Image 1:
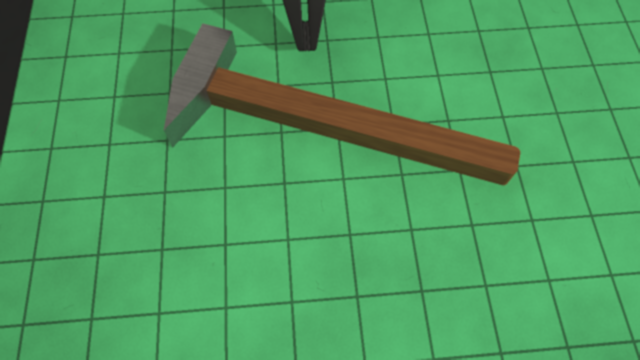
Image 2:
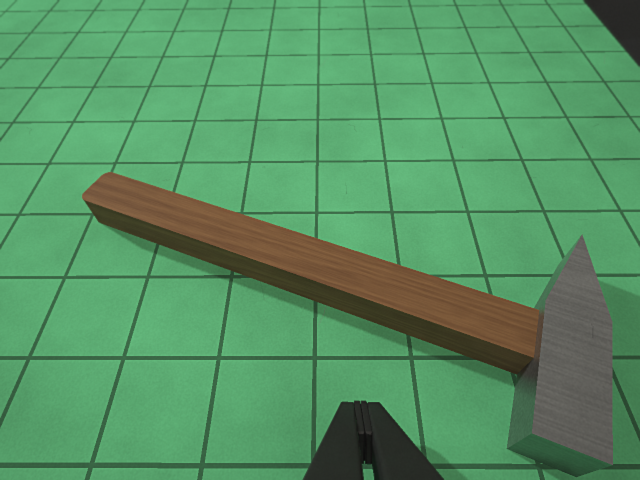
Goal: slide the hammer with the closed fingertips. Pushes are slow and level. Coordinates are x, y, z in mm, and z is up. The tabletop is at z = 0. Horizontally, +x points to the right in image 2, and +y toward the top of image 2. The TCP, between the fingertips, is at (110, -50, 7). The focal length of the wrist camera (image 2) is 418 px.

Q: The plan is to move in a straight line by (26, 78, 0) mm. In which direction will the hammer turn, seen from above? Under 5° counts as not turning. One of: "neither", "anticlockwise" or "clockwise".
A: clockwise

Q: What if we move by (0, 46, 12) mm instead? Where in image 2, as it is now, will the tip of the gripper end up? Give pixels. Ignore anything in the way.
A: (354, 269)

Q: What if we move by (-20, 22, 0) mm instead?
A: (297, 348)

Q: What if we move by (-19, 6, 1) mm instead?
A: (300, 393)

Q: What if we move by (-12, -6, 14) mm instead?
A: (322, 424)
